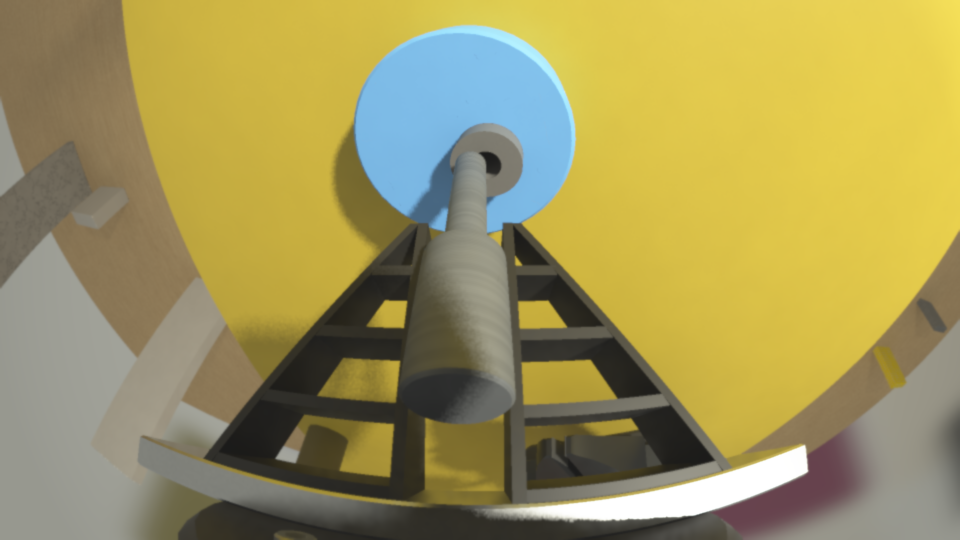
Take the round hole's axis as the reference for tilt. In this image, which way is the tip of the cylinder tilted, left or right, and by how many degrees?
Left, 6.3 degrees
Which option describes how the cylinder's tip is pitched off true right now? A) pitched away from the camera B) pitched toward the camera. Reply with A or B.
A
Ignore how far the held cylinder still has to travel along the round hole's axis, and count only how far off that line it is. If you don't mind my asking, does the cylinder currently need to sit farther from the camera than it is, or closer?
farther
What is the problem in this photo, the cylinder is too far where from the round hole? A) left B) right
A
